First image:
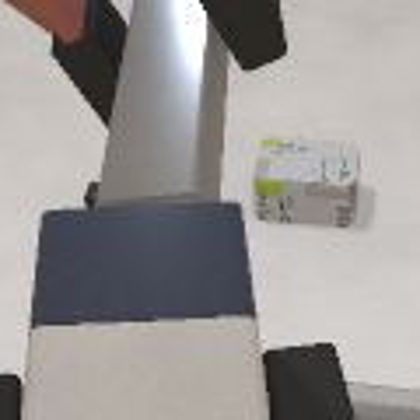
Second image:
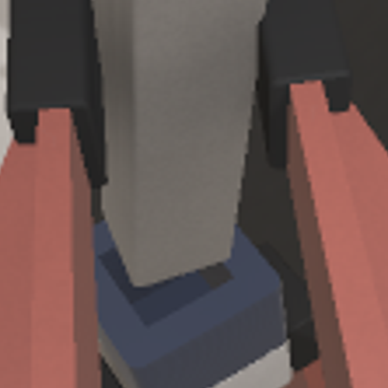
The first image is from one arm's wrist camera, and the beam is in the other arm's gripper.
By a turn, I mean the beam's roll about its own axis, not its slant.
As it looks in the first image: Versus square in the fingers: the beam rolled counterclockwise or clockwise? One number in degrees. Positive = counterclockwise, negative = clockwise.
-16.5
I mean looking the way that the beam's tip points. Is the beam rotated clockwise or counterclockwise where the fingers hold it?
counterclockwise
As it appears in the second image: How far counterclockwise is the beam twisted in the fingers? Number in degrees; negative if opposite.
+16.5
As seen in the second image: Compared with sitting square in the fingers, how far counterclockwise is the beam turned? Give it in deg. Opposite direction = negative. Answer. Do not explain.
+16.5
